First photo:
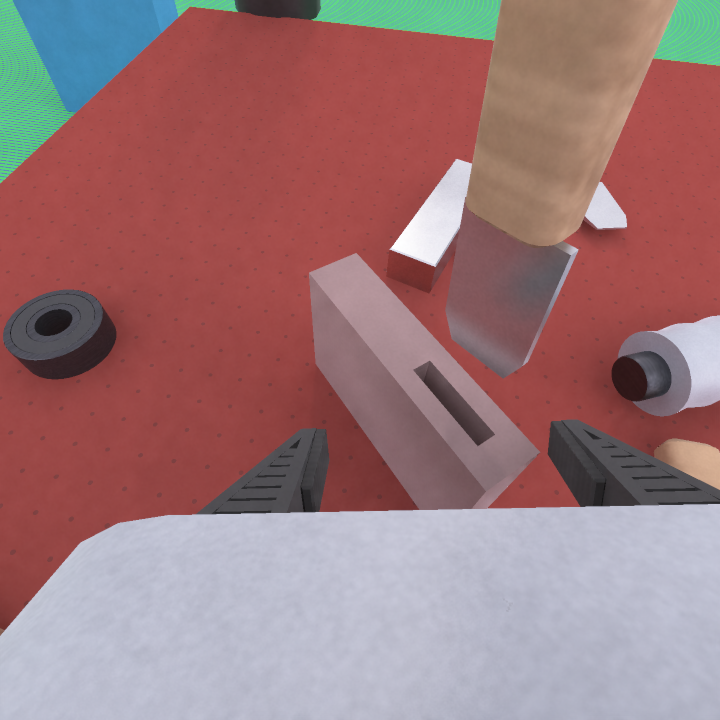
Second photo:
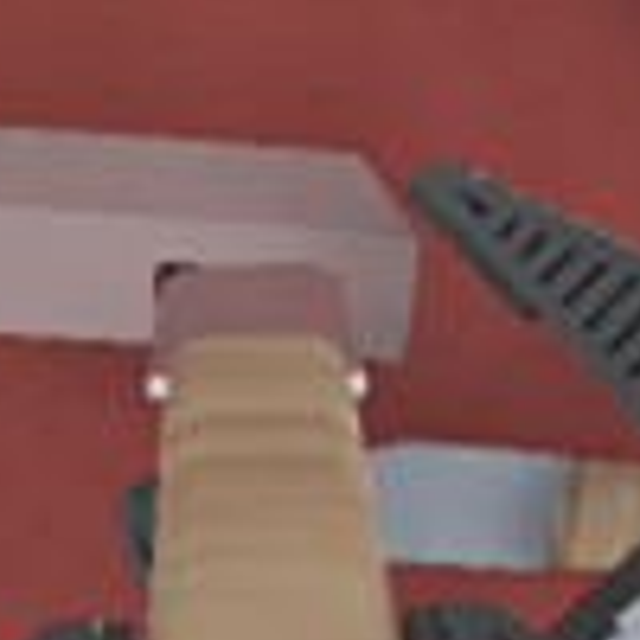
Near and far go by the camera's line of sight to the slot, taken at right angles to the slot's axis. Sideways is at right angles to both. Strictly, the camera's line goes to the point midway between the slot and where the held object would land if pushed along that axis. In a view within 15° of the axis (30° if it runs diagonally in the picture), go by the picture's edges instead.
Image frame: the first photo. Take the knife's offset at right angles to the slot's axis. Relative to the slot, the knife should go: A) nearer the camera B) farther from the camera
A
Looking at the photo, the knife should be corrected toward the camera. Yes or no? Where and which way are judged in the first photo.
Yes
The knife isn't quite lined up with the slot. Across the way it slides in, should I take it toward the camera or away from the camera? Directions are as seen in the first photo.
toward
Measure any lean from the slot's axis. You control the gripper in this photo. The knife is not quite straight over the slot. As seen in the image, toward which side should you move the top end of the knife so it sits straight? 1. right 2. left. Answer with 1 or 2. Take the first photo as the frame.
1
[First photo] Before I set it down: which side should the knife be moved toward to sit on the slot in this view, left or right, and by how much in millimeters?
Left, 1 millimeter
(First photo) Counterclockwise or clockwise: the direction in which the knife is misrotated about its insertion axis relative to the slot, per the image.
counterclockwise
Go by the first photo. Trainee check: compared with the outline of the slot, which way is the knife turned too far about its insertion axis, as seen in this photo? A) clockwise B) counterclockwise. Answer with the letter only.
B
